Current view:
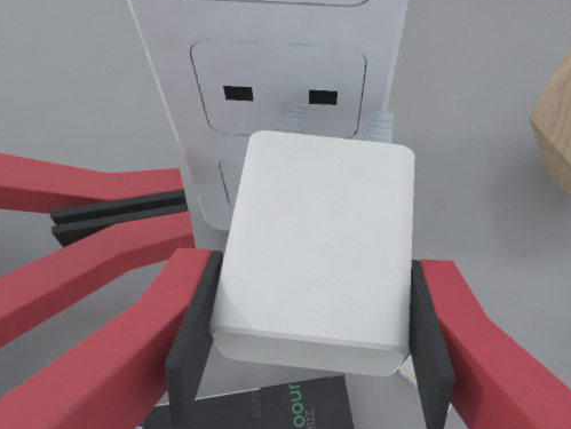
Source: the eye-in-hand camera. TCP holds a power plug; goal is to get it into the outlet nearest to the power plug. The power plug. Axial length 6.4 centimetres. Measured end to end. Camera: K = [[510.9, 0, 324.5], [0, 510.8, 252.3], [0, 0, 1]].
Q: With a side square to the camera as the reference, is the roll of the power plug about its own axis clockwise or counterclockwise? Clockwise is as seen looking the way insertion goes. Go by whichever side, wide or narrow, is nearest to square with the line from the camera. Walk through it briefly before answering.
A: Across its tip, its midline runs from (282, 105) to (392, 116)
Square to the camera, that would run from (282, 104) to (392, 117)
So it's rolled about 2° counterclockwise
Answer: Counterclockwise

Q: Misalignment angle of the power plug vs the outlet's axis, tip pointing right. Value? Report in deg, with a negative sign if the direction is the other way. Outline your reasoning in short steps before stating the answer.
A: Tip at (337, 110)
50 mm back along its center line: (315, 290)
If it were straight, that would be at (331, 291)
The difference has a component of 16.4 px left
At about 4.7 px/mm, that's 16.4 / 4.7 = 3.5 mm
Its tail end leans asin(3.5 / 50) = 4° that way, so its tip points right
Answer: 4

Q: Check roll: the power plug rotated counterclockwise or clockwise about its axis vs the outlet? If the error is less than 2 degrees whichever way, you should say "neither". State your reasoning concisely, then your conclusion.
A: Across its tip, its midline runs from (282, 105) to (392, 116)
Matched to the outlet, that would run from (282, 105) to (392, 116)
So it's rolled about 0°
Answer: neither

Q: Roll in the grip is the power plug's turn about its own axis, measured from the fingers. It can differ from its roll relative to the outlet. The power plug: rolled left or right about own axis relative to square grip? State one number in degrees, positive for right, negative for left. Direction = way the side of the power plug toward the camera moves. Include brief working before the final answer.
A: Across its tip, its midline runs from (282, 105) to (392, 116)
Square in the fingers, that would run from (282, 105) to (392, 116)
So it's rolled about 0°
Answer: 0
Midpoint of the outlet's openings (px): (280, 95)
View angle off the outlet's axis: 47 degrees
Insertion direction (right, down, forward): [0.03, -0.89, 0.45]
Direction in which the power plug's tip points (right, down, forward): [0.10, -0.89, 0.45]
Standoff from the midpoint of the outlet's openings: 4.6 mm
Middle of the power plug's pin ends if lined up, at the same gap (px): (279, 109)
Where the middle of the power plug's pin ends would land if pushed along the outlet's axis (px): (337, 97)
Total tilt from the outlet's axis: 4 degrees
